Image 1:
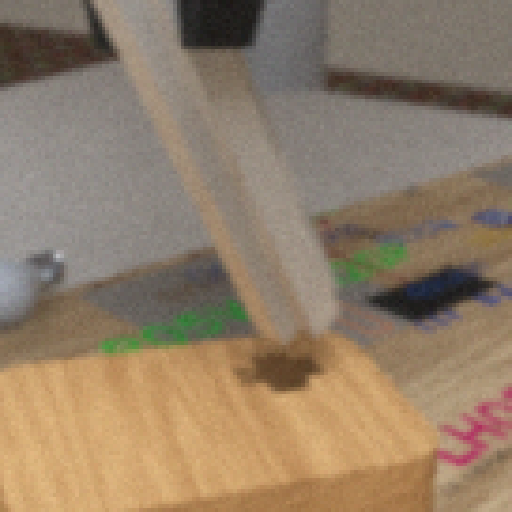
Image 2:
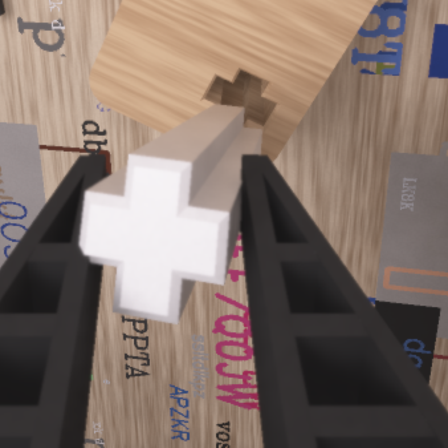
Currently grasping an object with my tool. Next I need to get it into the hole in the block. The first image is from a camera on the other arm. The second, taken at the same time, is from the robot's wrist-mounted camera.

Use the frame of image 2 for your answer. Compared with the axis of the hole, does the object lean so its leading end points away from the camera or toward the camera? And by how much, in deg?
away, 30°
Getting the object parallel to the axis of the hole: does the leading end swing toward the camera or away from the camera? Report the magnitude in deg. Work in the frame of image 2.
toward, 30°
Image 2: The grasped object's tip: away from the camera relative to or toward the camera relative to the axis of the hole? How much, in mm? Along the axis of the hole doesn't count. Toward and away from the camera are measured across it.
away, 2.8 mm
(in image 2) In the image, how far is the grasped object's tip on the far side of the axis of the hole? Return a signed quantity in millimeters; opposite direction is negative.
2.8
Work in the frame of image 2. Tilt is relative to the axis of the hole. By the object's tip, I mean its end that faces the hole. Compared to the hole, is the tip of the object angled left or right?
Right.
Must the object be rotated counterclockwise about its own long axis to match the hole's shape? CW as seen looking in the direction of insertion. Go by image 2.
no
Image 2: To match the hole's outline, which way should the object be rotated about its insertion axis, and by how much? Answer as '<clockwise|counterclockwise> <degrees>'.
clockwise 23
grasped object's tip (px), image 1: (300, 312)
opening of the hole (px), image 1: (280, 368)
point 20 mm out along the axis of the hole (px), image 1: (283, 278)
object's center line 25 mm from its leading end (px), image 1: (261, 226)
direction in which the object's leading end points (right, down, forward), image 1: [0.28, 0.72, 0.64]
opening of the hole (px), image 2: (240, 103)
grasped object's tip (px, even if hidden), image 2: (227, 140)
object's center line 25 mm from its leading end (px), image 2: (215, 155)
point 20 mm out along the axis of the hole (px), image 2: (235, 151)
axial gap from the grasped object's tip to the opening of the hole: 12.6 mm
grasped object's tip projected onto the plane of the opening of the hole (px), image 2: (230, 110)
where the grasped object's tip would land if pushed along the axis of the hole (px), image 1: (298, 368)
